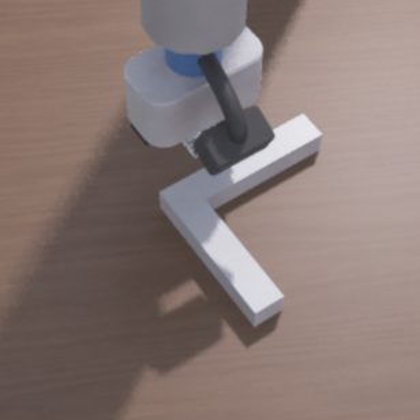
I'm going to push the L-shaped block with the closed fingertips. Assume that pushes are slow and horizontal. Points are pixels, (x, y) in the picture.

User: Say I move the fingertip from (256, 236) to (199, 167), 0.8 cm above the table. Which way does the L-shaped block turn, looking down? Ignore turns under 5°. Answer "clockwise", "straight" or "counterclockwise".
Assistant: straight
